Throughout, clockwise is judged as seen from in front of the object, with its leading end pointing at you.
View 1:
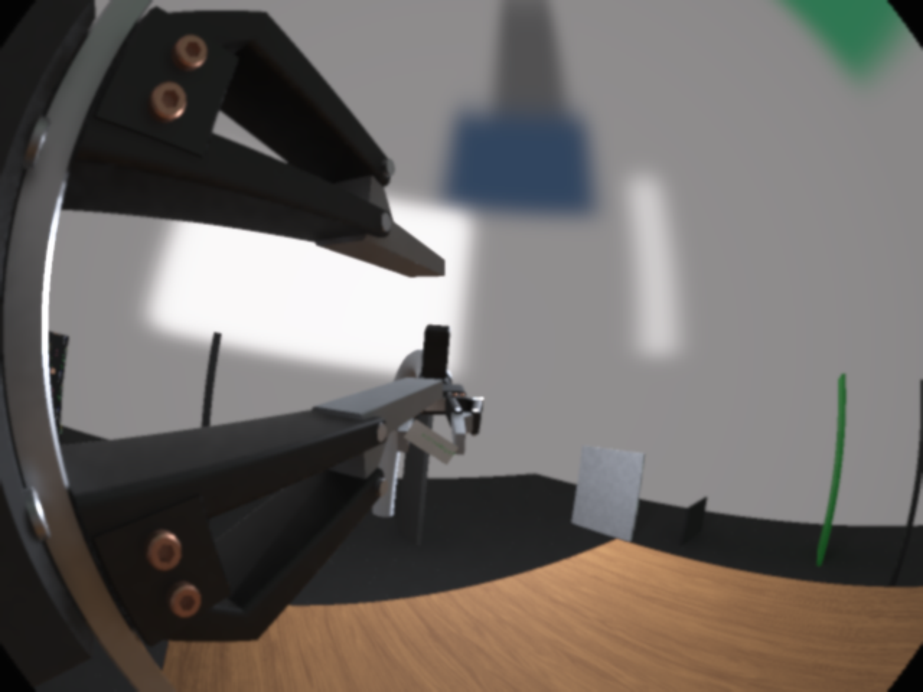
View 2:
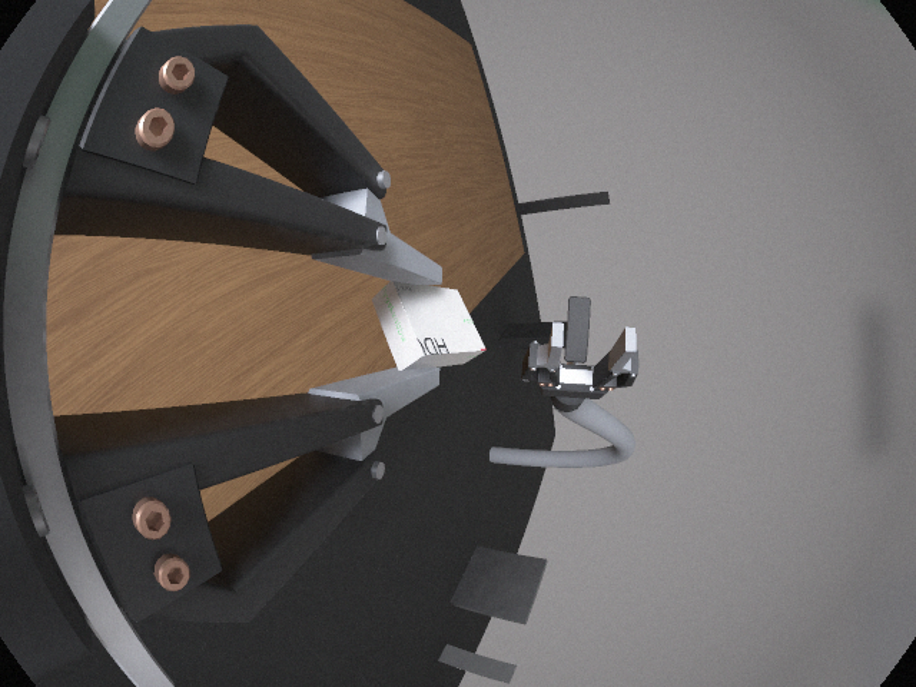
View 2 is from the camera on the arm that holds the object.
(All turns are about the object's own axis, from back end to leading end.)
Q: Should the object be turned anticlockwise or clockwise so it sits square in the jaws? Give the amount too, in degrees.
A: 31 degrees anticlockwise
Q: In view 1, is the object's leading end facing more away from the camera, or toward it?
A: toward
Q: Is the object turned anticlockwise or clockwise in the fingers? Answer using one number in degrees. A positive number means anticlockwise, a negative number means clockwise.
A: -31
